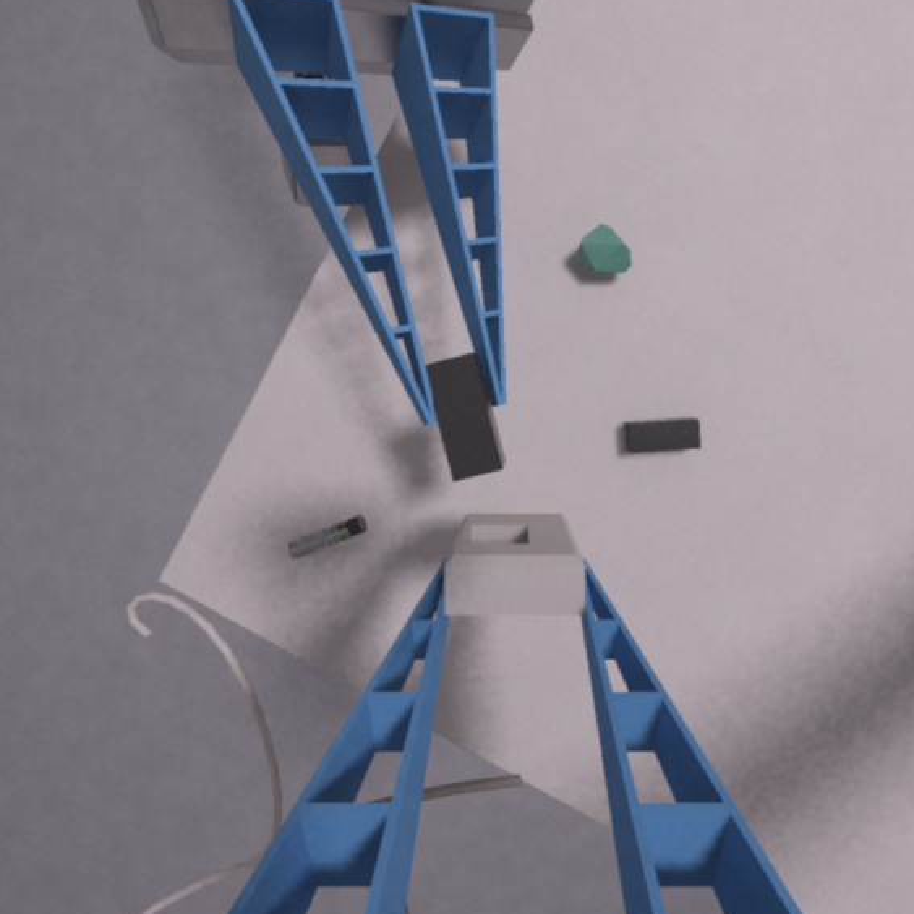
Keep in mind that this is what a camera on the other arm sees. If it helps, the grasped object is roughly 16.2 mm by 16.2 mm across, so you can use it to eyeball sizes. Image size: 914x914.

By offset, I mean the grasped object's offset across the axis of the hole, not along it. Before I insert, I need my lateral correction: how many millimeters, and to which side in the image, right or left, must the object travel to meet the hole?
5.5 mm, right
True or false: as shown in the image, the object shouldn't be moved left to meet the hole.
True
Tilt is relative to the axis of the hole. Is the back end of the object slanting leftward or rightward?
It slants leftward.
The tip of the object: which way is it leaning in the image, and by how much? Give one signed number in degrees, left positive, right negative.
-14°
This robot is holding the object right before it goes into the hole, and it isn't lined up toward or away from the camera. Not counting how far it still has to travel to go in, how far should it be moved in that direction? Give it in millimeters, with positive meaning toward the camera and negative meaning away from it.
+2.7 mm
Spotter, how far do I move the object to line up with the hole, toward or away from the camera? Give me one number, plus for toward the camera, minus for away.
+2.7 mm
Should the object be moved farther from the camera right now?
No
